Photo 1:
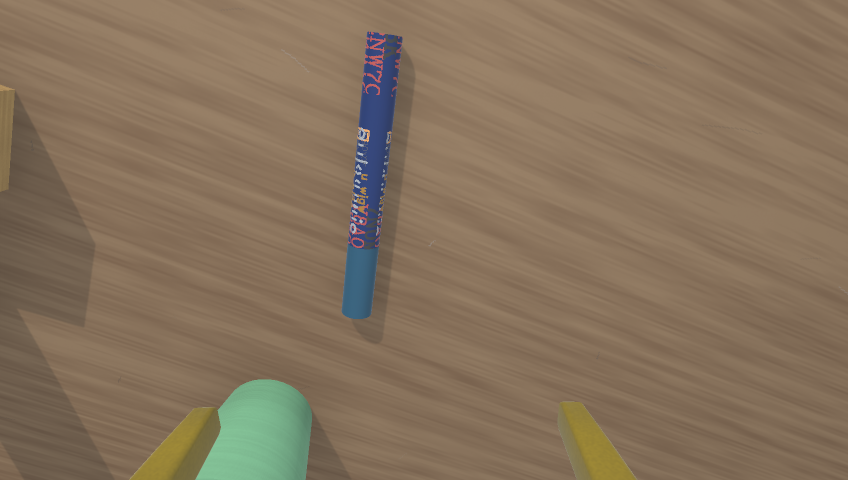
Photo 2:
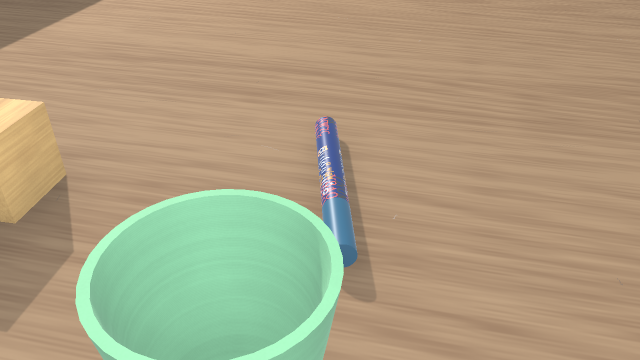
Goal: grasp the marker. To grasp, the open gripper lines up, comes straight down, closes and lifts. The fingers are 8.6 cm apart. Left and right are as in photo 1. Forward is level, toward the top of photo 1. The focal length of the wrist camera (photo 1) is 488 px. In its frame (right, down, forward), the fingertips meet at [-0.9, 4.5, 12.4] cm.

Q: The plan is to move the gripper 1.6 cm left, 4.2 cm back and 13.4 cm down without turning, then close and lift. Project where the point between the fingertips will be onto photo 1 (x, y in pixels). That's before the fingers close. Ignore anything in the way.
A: [376, 307]

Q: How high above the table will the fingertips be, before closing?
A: 0.8 cm

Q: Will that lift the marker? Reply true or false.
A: true
